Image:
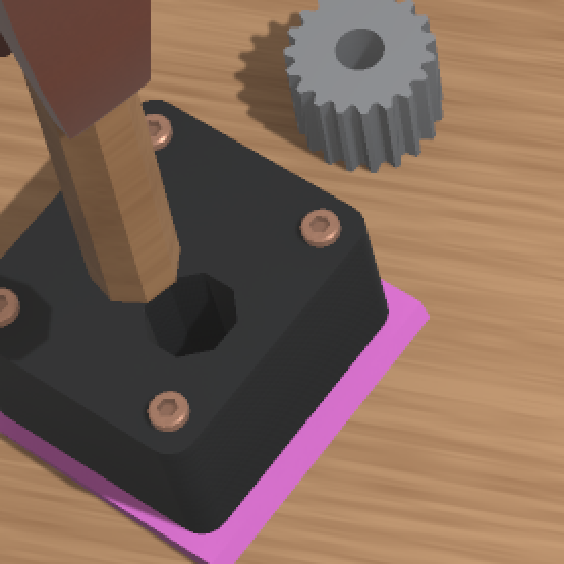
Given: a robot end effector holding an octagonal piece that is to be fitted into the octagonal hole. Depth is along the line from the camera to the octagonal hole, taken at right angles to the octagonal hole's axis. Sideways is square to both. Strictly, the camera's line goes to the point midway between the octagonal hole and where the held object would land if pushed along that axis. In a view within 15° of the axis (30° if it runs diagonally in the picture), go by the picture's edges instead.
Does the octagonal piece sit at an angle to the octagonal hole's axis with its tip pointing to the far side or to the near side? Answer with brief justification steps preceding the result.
Tip at [135, 262]
30 mm back along its center line: [102, 154]
If it were straight, that would be at [85, 134]
The difference has a component of 23.8 px to the near side
At about 6.78 px/mm, that's 23.8 / 6.78 = 3.5 mm
Its back end leans asin(3.5 / 30) = 7° that way, so its tip points to the far side
Answer: Far side

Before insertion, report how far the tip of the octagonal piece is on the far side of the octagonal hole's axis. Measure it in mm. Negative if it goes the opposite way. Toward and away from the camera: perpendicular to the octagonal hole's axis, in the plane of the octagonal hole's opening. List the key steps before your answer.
Tip at [135, 262], octagonal hole at [190, 314]
Gap along the axis ≈ 36.1 mm
Pushed straight in, it lands at [187, 398]
Its miss has a component of 77.3 px to the near side
Scale that way ≈ 6.2 px/mm
Offset = 77.3 / 6.2 = 12.5 mm
Answer: -12.5

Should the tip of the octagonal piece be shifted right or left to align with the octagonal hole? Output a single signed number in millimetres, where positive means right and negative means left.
4.4
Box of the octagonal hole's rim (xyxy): [144, 273, 236, 356]
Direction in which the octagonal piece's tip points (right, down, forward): [0.00, 0.51, 0.86]
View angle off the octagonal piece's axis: 27 deg
